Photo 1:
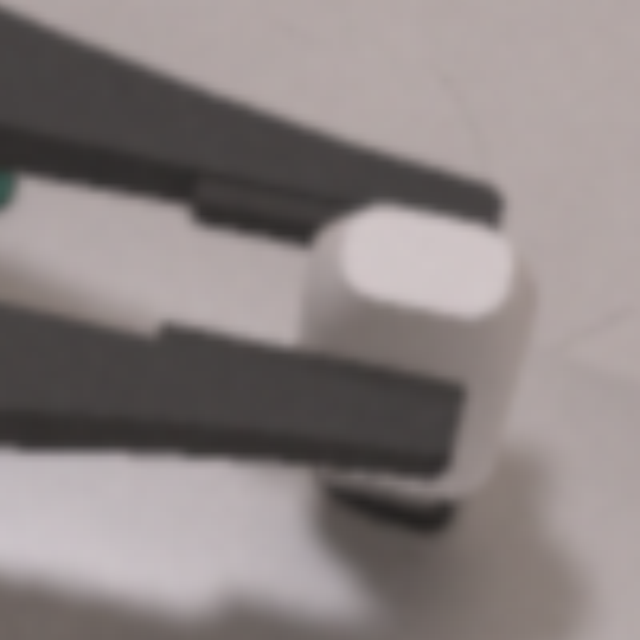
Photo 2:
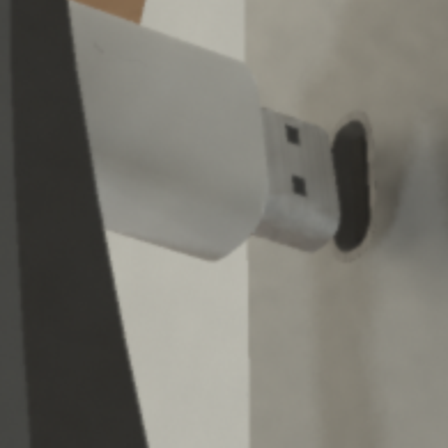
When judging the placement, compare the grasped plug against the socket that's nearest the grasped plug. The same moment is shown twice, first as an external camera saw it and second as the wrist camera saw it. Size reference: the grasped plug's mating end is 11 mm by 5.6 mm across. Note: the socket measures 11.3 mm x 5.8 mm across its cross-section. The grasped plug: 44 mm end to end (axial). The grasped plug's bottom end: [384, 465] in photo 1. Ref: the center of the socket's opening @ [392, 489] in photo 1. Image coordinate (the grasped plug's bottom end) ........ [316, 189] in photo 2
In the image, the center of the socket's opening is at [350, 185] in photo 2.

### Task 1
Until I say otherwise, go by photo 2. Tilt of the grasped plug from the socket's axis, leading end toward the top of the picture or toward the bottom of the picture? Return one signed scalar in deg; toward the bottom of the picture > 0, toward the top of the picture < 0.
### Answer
5

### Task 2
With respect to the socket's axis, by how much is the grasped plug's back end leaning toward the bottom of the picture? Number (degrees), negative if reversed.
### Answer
-5

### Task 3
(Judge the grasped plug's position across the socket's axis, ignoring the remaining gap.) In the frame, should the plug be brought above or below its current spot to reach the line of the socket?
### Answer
Above

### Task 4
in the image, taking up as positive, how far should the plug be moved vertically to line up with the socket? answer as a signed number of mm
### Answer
+1.0 mm

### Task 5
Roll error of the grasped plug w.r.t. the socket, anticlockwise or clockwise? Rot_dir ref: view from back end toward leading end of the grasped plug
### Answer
Anticlockwise

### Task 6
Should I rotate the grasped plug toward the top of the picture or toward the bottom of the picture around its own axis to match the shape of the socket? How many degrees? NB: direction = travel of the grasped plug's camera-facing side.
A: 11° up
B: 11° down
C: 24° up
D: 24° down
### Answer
B

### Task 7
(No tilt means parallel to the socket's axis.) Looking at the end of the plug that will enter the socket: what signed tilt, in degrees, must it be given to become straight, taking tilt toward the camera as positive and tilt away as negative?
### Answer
5°

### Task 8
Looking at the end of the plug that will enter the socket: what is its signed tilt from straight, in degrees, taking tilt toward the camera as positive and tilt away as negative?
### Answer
-5°

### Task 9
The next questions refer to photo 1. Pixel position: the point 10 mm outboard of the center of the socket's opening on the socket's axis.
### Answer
[401, 435]

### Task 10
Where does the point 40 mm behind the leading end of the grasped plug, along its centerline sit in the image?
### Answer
[422, 282]

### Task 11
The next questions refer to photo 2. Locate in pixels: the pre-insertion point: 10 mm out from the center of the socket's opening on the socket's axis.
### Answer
[246, 161]

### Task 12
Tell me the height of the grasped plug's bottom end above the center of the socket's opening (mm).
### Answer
3.2 mm

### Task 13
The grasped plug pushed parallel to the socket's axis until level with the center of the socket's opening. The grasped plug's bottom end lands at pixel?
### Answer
[349, 197]

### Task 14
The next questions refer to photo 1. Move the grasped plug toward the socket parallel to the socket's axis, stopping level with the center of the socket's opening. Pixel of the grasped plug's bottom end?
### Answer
[382, 482]

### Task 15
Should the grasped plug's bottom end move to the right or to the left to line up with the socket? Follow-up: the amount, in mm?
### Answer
Right, 0.9 mm

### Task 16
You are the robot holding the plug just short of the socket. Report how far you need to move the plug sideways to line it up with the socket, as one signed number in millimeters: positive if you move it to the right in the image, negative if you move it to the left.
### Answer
+0.9 mm
